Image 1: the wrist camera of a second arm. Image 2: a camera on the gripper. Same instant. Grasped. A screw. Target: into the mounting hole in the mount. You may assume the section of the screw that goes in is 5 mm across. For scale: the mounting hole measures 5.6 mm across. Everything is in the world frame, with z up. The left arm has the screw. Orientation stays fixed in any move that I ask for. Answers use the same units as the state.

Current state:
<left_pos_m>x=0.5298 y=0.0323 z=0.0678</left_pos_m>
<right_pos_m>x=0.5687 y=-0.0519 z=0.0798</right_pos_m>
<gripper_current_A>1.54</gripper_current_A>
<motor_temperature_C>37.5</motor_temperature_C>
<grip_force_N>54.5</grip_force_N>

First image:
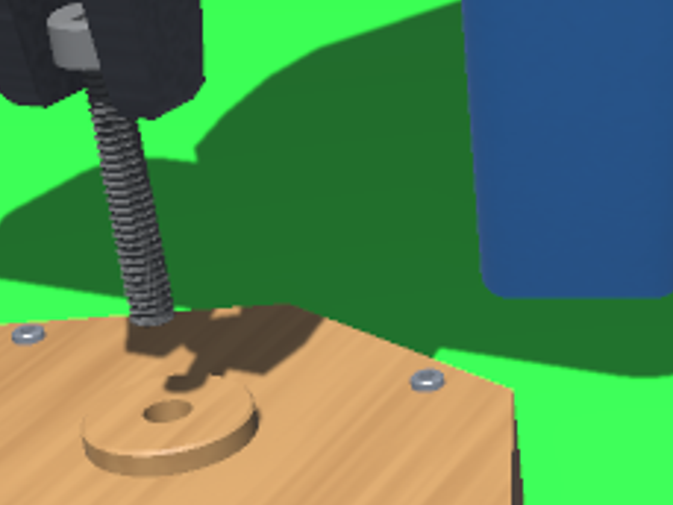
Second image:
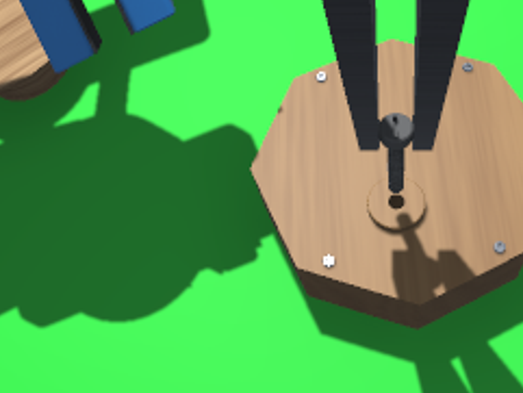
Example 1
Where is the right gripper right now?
x=0.5687 y=-0.0519 z=0.0798

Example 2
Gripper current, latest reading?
1.54 A

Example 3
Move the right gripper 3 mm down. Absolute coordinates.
x=0.5687 y=-0.0519 z=0.0768
